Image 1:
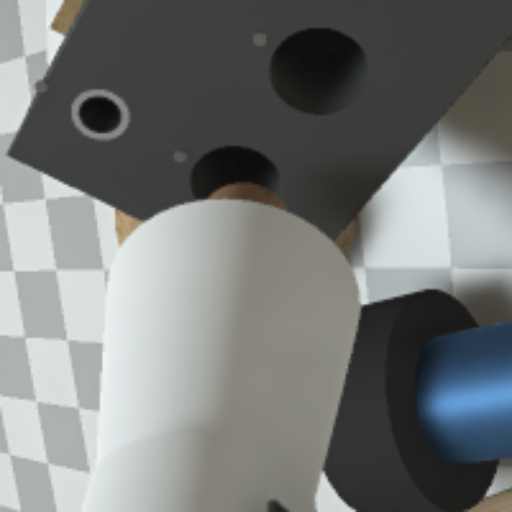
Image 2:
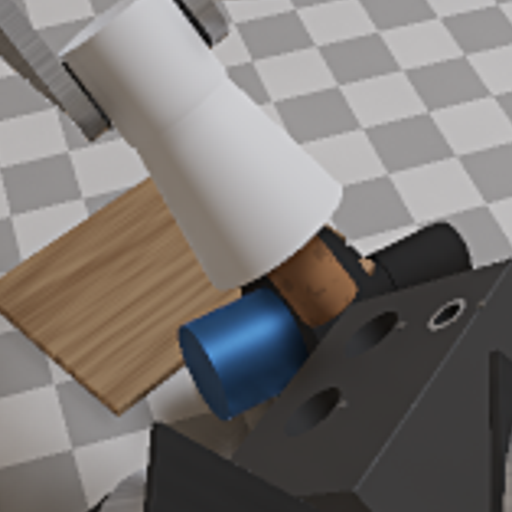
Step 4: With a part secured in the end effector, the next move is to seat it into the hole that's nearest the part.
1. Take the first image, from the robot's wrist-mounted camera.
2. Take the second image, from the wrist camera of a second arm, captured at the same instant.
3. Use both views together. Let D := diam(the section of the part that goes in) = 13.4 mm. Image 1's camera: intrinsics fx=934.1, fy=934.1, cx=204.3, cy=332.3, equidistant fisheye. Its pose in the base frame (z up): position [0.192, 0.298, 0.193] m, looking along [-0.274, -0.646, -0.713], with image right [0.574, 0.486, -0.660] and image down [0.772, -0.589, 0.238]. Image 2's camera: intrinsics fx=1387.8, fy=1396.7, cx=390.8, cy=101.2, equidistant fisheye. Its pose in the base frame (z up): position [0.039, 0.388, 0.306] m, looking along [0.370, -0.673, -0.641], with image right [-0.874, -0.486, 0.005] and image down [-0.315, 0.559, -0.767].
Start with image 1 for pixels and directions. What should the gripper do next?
Move the part 2.2 mm to the left and 1.4 mm away from the viewer. Then guide it straight in.
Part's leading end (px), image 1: [245, 218]
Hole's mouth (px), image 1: [235, 184]
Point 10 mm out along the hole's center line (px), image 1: [230, 222]
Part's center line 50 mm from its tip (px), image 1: [205, 483]
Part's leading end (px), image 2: [332, 305]
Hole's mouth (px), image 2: [370, 334]
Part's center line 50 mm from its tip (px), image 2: [188, 122]
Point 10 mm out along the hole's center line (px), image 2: [342, 299]
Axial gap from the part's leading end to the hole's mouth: 10.5 mm
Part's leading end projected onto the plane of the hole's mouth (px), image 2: [361, 342]
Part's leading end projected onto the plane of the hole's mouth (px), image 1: [250, 178]
